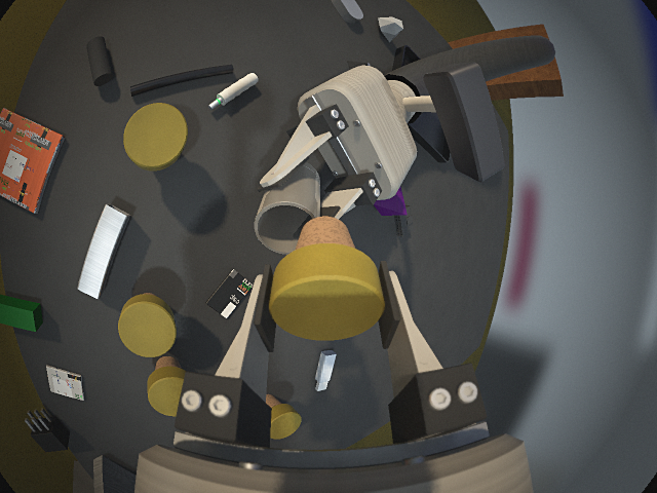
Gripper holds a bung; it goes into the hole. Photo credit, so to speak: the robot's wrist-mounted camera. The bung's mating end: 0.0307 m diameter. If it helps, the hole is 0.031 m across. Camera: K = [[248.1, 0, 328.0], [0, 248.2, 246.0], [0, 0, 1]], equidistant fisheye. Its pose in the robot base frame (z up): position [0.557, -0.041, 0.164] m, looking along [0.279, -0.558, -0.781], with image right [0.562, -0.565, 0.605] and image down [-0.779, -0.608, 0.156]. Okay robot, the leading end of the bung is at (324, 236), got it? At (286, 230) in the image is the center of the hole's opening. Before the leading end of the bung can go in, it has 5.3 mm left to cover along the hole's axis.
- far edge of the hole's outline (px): (286, 252)
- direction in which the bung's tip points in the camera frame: [-0.03, -0.66, 0.75]
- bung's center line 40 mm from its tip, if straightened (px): (326, 302)
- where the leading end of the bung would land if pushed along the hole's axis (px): (324, 229)

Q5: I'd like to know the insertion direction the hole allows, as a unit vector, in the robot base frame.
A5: [0.71, 0.00, -0.71]

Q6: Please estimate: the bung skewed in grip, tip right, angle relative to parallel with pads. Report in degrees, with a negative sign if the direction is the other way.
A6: 0
